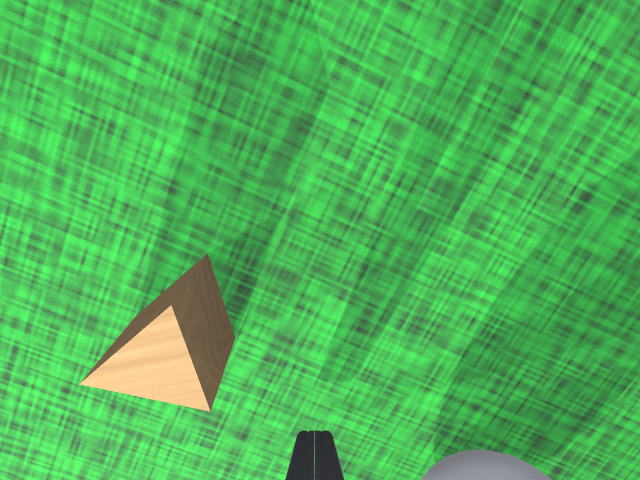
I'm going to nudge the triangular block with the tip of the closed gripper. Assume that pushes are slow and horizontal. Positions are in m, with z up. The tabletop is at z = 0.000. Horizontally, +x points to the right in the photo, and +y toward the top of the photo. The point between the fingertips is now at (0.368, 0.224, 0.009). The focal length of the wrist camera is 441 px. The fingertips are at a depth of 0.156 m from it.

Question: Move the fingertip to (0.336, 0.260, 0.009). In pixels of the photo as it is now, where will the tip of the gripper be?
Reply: (218, 345)

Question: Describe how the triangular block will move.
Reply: It slides along with almost no turn.

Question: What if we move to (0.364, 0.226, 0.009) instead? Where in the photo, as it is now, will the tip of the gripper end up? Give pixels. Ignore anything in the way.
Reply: (302, 431)
